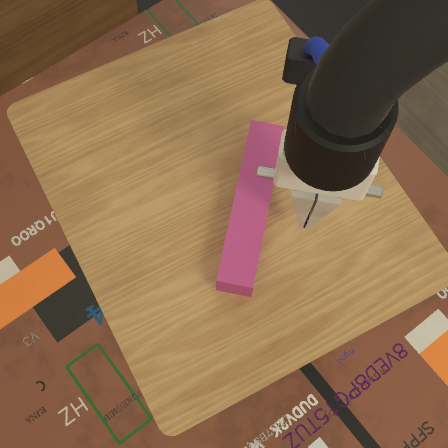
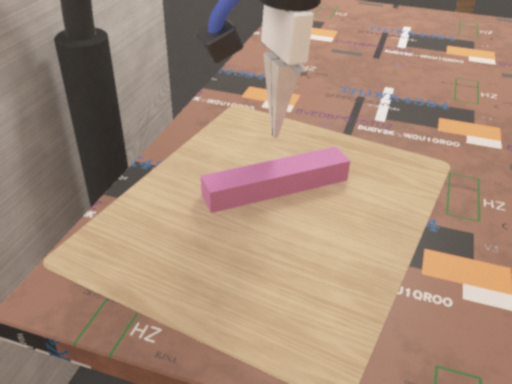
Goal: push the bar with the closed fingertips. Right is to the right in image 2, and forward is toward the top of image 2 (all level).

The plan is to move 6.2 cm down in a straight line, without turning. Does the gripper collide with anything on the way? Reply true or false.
true
